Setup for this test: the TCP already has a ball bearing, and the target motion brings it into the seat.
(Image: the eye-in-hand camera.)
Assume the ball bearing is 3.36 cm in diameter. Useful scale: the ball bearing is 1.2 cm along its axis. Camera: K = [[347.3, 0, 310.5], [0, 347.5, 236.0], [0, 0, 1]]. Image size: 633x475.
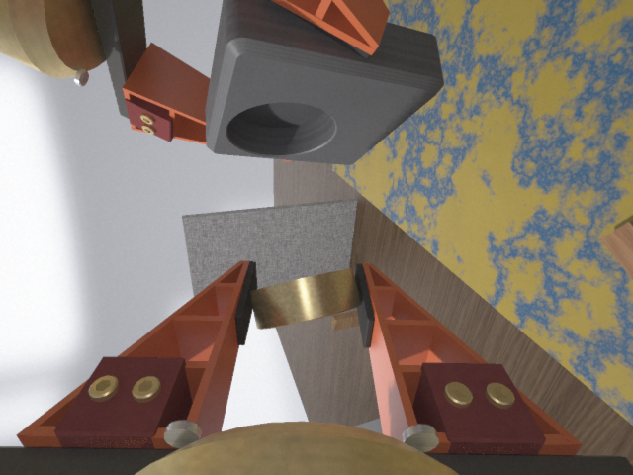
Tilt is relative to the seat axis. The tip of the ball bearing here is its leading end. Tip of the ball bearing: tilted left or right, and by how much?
Left by 8°

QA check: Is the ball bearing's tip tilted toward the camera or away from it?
The tip is tilted 2° toward the camera.

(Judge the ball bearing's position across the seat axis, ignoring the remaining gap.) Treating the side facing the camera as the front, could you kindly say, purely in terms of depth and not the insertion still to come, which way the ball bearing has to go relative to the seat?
Toward the front

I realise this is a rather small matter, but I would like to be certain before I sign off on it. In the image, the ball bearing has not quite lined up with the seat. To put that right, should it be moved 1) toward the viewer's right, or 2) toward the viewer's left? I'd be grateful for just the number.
2

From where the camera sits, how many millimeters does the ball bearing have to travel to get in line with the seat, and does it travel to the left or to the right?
3 mm, to the left
